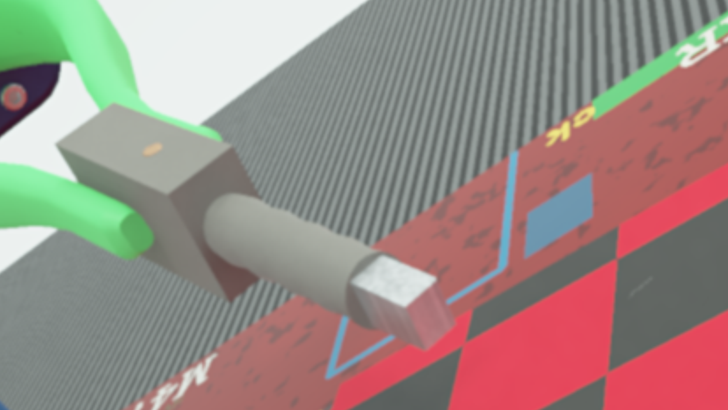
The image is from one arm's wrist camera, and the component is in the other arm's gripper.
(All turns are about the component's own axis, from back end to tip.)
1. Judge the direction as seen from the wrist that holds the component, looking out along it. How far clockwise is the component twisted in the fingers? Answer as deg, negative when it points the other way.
-3.5
